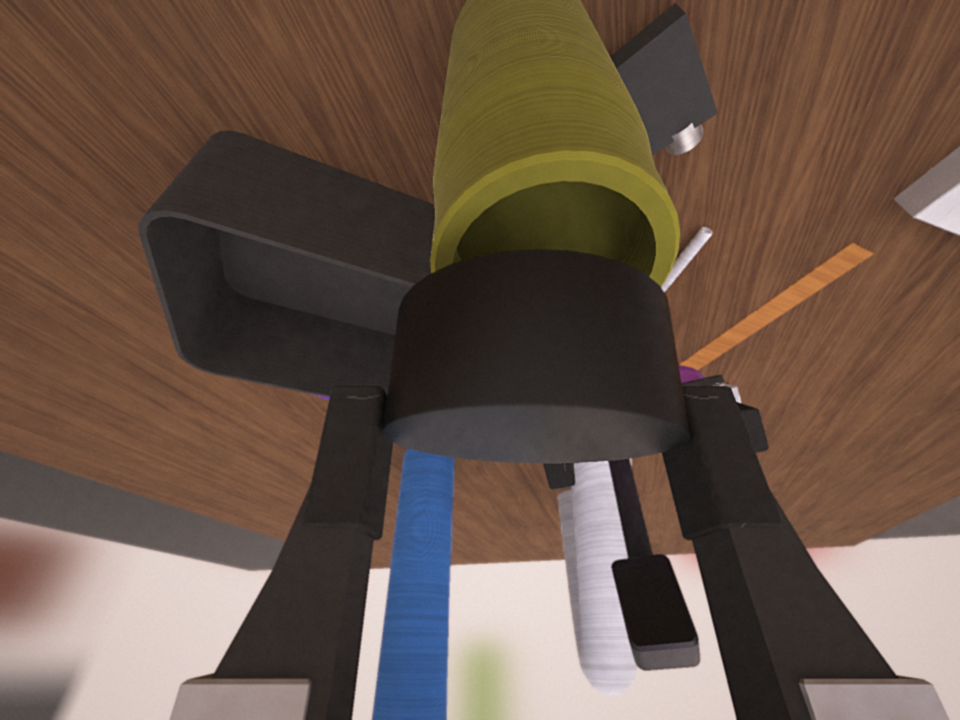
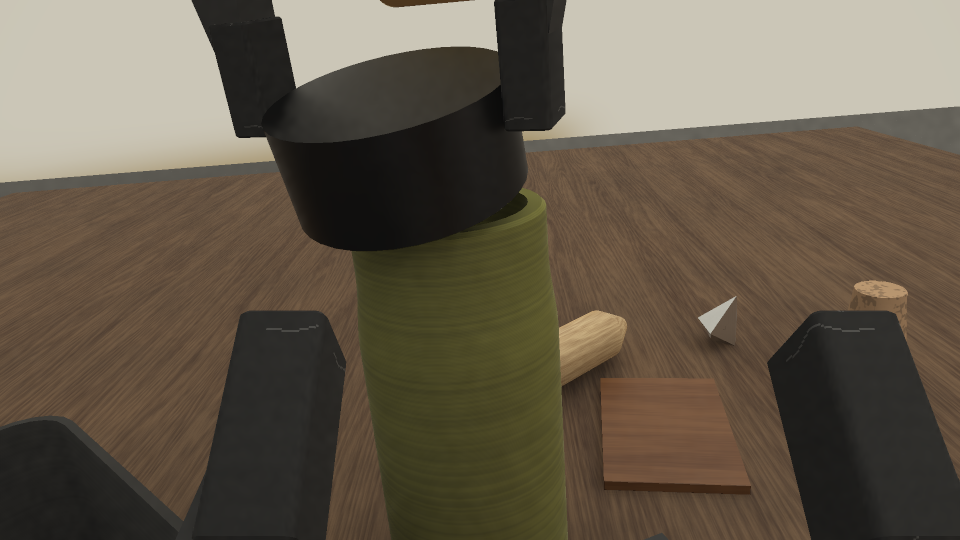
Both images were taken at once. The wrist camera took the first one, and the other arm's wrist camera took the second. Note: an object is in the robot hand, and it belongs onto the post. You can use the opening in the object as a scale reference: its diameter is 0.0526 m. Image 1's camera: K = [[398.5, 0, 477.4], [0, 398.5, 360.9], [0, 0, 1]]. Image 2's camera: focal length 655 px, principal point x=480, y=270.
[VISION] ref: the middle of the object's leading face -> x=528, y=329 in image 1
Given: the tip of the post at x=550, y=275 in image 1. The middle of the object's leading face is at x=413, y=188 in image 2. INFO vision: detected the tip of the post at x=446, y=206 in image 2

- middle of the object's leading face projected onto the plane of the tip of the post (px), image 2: x=416, y=216
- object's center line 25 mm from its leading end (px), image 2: x=386, y=89

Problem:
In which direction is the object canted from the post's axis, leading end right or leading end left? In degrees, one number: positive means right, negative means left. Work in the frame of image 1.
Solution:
5

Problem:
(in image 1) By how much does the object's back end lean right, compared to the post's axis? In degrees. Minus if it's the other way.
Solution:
-5
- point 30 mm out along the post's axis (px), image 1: x=568, y=395
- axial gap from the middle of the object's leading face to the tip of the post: 7.2 mm

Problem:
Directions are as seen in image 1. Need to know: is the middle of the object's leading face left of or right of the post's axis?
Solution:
left

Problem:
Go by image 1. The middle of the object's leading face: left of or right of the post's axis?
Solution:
left
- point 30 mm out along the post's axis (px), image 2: x=434, y=87

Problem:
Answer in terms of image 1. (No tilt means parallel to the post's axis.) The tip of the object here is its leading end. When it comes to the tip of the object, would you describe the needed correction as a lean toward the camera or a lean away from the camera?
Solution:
Away

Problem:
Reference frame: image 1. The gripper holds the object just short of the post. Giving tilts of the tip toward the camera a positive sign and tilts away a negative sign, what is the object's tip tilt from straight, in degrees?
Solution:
+14°

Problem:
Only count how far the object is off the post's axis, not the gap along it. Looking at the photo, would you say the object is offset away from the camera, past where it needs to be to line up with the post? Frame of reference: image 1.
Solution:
Yes

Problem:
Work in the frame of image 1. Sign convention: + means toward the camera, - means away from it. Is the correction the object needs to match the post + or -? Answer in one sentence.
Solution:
The correction is +.
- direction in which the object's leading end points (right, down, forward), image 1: [0.04, -0.93, 0.37]
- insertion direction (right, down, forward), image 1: [0.01, -0.81, 0.59]
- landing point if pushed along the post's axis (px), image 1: x=526, y=305

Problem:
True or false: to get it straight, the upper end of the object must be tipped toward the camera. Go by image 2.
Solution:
False

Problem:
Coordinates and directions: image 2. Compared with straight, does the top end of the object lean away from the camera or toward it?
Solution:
toward
